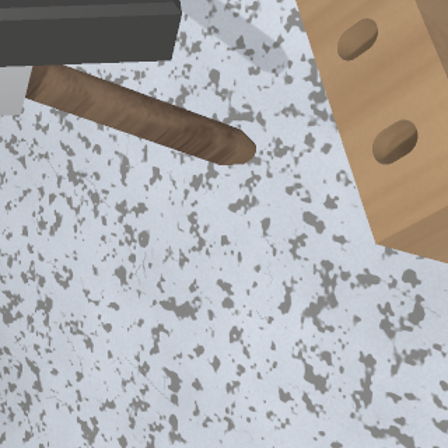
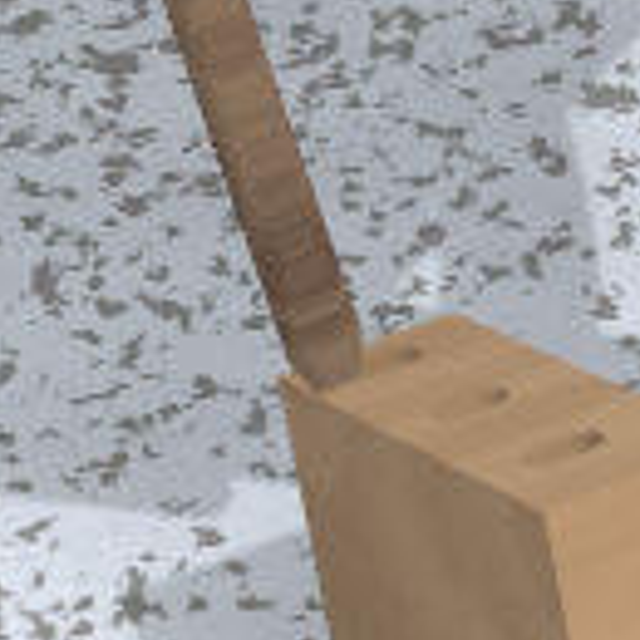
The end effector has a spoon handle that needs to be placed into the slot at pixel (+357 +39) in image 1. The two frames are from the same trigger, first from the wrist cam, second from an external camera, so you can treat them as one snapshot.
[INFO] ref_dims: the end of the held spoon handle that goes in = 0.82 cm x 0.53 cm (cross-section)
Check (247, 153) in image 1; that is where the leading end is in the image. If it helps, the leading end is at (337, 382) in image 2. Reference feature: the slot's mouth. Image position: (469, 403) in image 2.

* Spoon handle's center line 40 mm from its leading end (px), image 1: (53, 84)
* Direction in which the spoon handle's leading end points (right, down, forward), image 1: [0.88, 0.31, 0.37]
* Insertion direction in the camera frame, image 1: [0.82, 0.26, 0.51]
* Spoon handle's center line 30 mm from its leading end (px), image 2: (241, 106)
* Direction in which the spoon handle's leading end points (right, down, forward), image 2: [0.32, 0.95, 0.05]
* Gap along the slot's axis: 13.0 mm
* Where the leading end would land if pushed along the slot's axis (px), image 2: (362, 503)
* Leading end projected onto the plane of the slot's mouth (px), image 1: (297, 169)
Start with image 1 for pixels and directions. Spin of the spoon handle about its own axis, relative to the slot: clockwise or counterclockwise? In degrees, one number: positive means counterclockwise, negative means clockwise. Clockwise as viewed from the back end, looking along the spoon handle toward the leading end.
-1
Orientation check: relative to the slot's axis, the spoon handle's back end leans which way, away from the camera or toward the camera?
Away
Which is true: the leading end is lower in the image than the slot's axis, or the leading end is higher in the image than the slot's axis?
Lower
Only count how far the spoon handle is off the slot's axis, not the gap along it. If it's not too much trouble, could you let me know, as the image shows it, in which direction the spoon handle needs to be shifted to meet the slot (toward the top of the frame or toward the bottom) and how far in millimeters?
Toward the top of the frame, 26.1 mm
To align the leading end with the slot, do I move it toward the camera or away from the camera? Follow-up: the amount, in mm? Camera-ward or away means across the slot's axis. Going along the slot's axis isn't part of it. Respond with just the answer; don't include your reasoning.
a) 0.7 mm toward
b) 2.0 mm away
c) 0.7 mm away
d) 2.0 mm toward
d
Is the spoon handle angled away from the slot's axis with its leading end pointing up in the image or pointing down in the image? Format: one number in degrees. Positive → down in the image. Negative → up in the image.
1
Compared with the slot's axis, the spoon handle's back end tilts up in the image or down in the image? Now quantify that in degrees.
Up, 1 degree
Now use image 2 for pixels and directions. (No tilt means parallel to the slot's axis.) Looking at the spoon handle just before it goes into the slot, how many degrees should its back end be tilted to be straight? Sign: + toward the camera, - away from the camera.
+5°
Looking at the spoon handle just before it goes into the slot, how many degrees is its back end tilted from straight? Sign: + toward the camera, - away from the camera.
-5°
